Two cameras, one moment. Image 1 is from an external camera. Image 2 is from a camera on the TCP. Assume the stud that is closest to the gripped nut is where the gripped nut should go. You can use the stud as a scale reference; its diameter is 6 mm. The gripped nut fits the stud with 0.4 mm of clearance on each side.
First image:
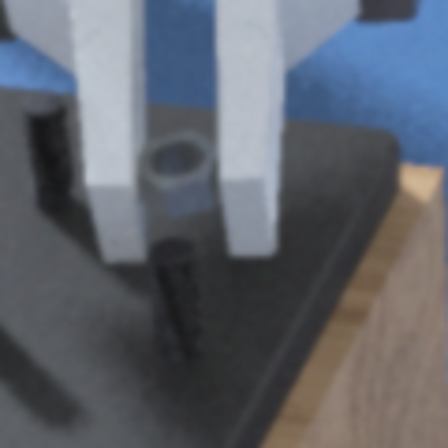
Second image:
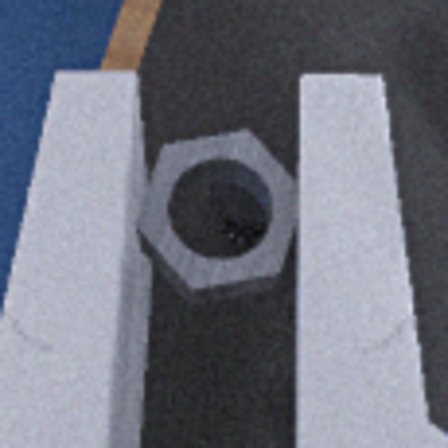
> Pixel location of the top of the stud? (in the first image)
(170, 249)
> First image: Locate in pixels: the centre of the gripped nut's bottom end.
(183, 191)
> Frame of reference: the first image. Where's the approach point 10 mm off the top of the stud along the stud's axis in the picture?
(164, 179)
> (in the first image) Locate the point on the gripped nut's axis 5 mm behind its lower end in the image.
(177, 159)
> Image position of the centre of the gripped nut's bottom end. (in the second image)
(217, 228)
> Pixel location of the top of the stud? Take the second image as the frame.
(248, 182)
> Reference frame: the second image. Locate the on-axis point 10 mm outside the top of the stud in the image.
(245, 161)
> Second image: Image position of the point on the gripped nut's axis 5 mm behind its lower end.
(220, 209)
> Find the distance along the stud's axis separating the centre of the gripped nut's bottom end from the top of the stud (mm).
5.8 mm
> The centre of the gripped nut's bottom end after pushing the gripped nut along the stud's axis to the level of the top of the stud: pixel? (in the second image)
(220, 238)
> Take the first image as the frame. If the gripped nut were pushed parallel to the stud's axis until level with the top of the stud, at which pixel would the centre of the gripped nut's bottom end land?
(187, 231)
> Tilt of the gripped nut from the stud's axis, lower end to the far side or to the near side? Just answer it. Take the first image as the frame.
Far side
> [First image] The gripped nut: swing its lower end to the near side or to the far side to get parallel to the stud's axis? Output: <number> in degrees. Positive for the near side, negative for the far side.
8
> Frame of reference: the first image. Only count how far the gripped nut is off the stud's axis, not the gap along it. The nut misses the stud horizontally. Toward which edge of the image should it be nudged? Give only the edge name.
left
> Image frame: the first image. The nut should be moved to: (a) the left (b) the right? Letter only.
a
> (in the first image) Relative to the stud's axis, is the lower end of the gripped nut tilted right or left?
Right
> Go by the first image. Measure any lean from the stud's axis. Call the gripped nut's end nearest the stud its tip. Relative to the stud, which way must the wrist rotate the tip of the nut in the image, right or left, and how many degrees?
Left, 5 degrees
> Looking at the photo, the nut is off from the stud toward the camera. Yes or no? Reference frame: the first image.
No
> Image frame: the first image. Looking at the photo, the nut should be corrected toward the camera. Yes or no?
Yes
